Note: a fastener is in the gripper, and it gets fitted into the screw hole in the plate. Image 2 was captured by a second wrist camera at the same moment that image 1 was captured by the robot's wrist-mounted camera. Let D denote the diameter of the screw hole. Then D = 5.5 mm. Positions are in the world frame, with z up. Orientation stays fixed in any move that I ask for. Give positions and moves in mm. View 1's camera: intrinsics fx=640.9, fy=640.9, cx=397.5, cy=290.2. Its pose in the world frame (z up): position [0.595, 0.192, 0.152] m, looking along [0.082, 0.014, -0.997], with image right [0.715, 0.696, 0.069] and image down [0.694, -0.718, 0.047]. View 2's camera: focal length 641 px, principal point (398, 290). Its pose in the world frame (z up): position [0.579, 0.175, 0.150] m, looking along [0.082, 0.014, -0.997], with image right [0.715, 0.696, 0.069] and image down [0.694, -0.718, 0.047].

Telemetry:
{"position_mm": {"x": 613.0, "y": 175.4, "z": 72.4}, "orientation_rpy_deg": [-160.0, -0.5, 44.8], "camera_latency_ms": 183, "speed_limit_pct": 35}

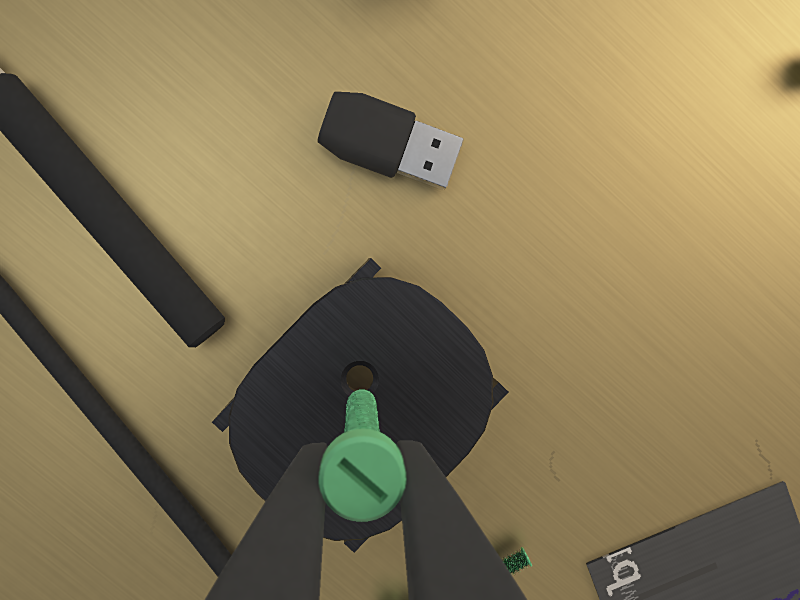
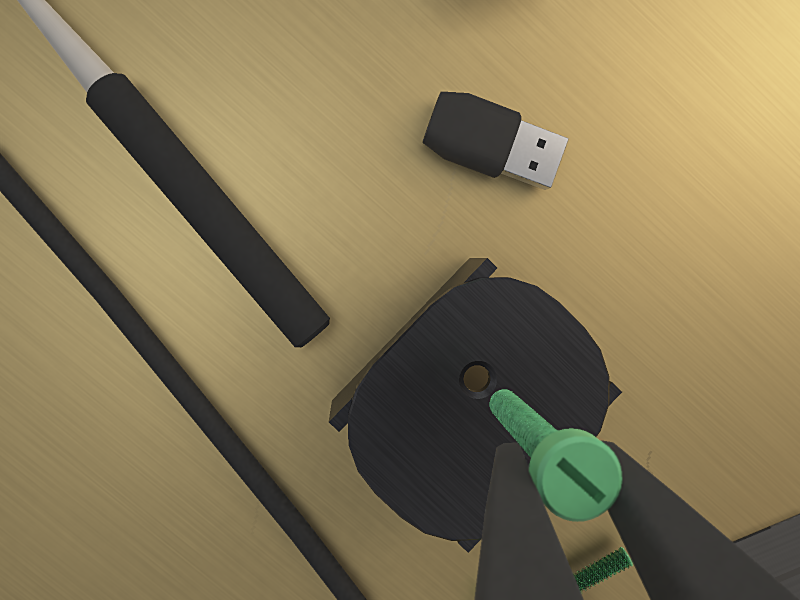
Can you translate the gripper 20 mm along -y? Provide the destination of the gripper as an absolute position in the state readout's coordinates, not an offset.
{"x": 613.0, "y": 155.4, "z": 72.4}
